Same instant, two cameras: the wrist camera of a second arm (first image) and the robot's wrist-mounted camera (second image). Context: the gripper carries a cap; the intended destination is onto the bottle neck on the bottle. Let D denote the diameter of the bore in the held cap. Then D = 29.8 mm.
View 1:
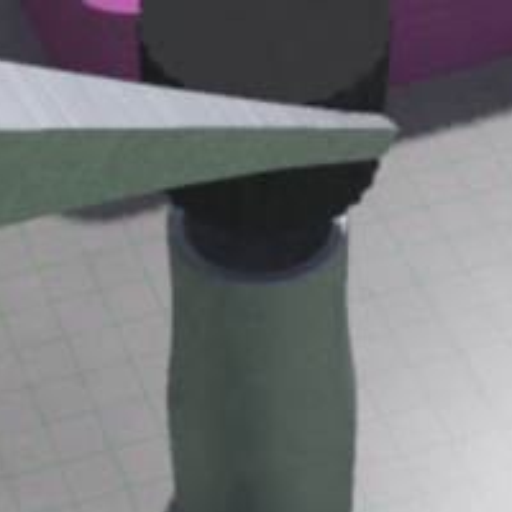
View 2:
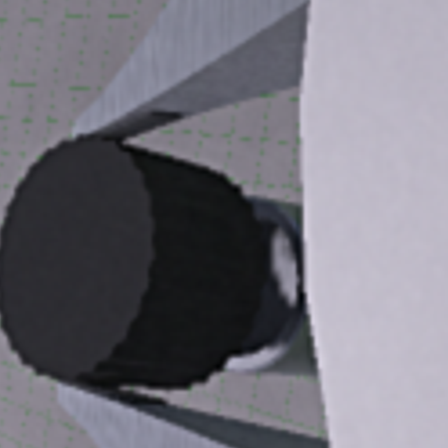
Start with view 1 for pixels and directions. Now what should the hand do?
Swing the cap's rear end 3 degrees away from the viewer, pivoting on its leading end. Move the cap 1 mm to the left and 1 mm toward the viewer. Then push it straight on.
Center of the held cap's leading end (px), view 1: (263, 150)
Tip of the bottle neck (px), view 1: (257, 220)
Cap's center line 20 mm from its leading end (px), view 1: (264, 34)
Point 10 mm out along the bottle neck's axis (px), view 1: (256, 166)
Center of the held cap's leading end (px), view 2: (179, 277)
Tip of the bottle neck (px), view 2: (240, 283)
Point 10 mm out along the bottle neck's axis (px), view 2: (197, 278)
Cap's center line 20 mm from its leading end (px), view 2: (80, 258)
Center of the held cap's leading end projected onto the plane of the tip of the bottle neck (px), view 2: (234, 283)
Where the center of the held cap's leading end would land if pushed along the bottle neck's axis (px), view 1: (264, 217)
